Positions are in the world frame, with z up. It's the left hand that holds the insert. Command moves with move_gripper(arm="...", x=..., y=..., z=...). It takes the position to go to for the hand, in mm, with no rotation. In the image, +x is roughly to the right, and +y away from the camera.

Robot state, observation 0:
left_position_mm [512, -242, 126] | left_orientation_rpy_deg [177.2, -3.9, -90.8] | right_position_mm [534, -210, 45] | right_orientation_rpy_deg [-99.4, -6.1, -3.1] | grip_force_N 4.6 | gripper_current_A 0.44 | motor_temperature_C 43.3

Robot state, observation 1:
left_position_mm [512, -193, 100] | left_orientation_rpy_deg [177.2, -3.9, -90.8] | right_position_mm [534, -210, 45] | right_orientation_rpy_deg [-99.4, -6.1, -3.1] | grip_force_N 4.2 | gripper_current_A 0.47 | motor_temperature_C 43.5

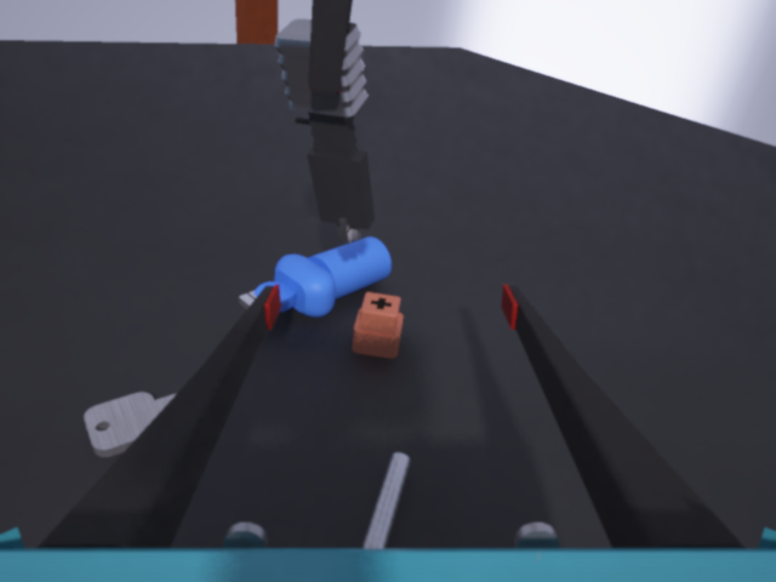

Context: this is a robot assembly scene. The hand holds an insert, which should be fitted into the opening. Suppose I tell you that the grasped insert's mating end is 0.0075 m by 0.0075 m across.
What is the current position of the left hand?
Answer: [512, -193, 100]

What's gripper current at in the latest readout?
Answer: 0.47 A

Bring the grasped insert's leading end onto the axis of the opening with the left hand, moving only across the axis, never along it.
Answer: move_gripper(arm="left", x=526, y=-190, z=100)

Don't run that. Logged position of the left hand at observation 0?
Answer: [512, -242, 126]
